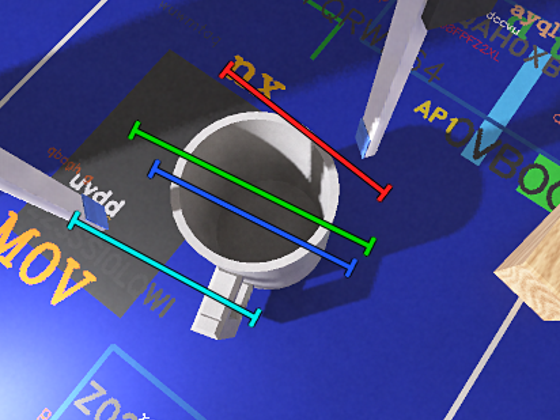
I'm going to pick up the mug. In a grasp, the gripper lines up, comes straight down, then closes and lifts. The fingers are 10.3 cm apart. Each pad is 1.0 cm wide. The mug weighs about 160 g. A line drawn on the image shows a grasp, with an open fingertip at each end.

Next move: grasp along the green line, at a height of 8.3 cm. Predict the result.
The fingers miss it, and close on air.
